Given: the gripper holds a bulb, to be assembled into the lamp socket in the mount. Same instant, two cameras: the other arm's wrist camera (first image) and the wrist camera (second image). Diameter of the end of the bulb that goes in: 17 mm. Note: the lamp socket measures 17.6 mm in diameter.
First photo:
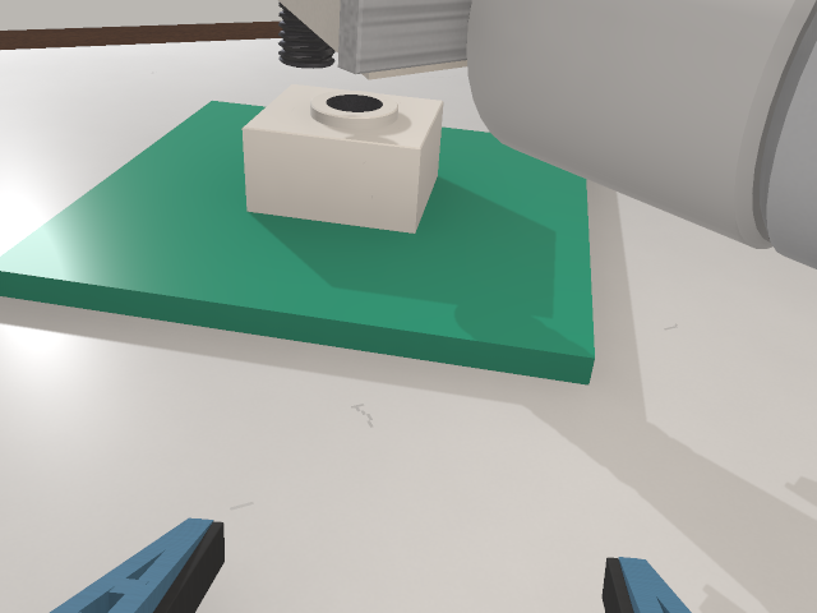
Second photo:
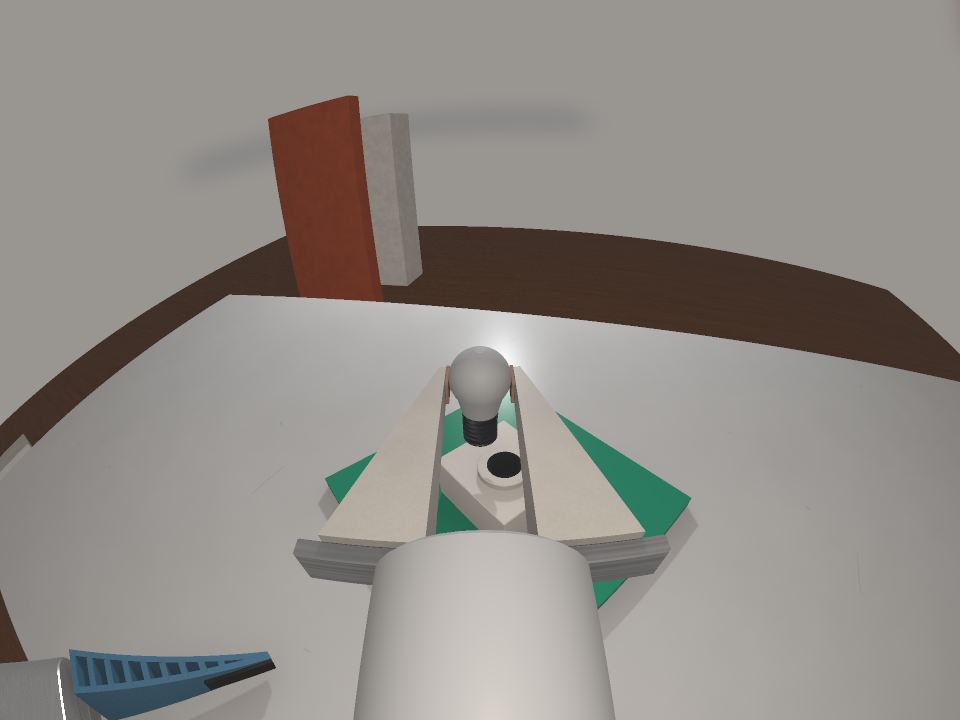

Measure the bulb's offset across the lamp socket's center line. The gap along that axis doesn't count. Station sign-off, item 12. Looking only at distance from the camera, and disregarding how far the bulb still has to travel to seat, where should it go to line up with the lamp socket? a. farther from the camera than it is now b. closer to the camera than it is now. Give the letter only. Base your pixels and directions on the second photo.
b
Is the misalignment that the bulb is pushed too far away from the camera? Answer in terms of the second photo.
Yes
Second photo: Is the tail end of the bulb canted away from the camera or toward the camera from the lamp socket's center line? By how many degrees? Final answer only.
0°
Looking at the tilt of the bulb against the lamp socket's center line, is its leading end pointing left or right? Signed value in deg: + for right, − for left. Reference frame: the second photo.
-2
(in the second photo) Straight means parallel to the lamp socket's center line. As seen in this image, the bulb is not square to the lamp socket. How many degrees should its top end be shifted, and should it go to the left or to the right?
2 degrees, to the left
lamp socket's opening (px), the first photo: (354, 103)
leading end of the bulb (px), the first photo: (306, 61)
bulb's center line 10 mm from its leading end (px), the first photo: (307, 27)
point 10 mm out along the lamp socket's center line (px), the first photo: (355, 70)
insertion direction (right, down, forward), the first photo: [-0.06, 0.85, 0.53]
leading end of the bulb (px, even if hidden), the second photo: (480, 435)
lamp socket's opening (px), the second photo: (504, 464)
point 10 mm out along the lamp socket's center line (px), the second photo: (504, 450)
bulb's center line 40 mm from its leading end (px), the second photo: (479, 367)
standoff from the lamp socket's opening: 12 mm
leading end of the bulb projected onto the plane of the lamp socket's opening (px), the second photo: (481, 452)
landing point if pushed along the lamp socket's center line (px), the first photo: (307, 101)
